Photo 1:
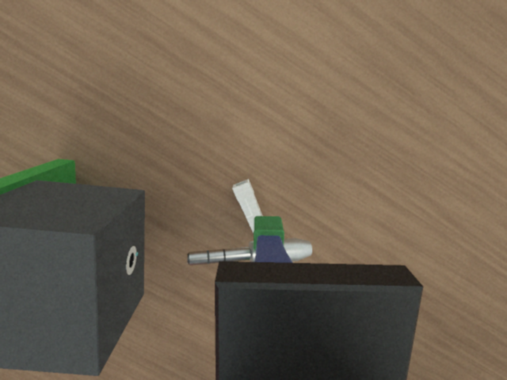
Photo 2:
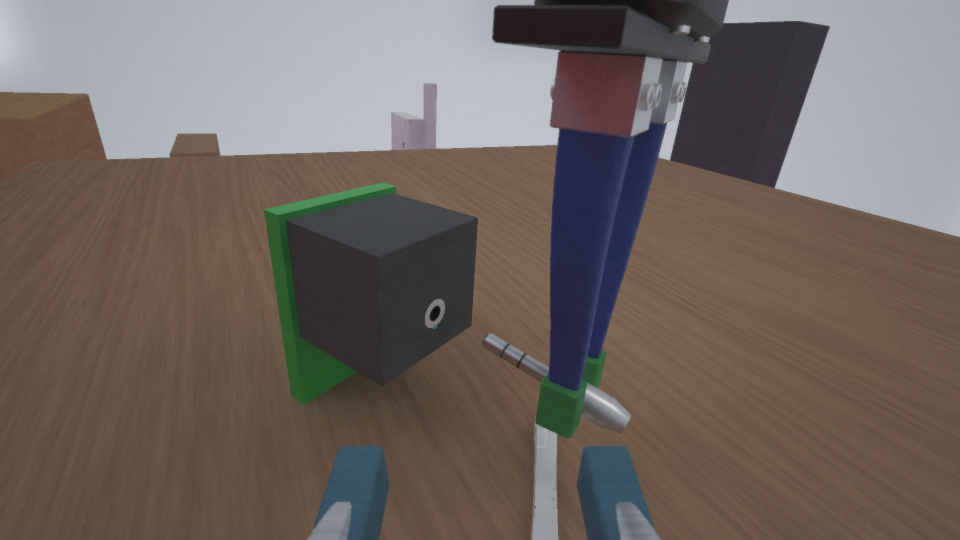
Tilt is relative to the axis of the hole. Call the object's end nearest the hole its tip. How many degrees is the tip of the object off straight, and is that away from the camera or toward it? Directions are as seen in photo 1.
9°, toward the camera

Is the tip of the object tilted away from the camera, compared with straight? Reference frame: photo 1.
No

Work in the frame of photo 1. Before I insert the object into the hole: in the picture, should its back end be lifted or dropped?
Dropped

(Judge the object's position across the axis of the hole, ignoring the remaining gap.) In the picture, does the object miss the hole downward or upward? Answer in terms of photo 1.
It misses upward in the picture.

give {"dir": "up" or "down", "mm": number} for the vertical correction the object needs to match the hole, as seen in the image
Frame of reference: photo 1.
{"dir": "down", "mm": 2.7}

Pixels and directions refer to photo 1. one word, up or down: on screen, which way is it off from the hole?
up

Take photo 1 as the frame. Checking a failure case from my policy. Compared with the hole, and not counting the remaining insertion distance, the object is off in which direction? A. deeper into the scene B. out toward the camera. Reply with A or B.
A
